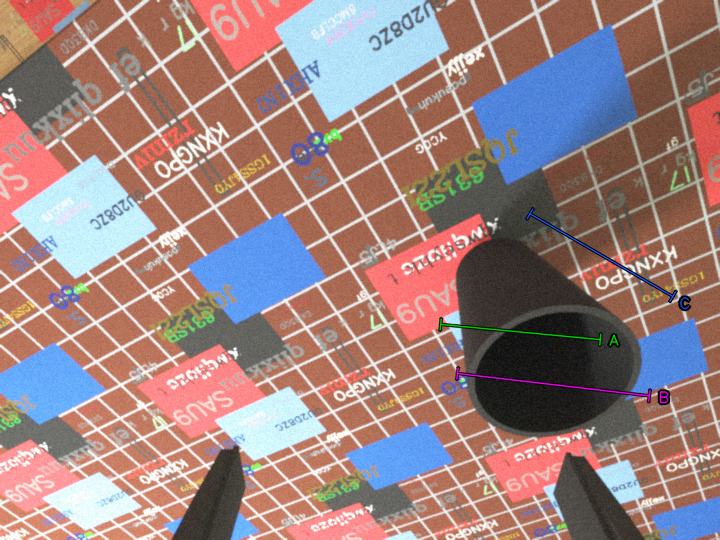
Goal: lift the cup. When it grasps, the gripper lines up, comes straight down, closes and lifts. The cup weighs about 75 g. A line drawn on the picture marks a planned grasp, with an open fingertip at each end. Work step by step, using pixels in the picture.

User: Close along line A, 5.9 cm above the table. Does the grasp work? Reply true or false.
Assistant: Open fingertips: (440, 324) and (600, 339)
Way in: clear.
The fingers overlap it by 4.4 cm from their tips.
Width at the pads: 7.8 cm
Once gripped, the pads press on it about 5° from head-on.
Weight: about 75 g
Center of mass: (518, 315), 0.6 cm horizontally from the middle of where it's gripped
The pads can hold that.
Answer: true
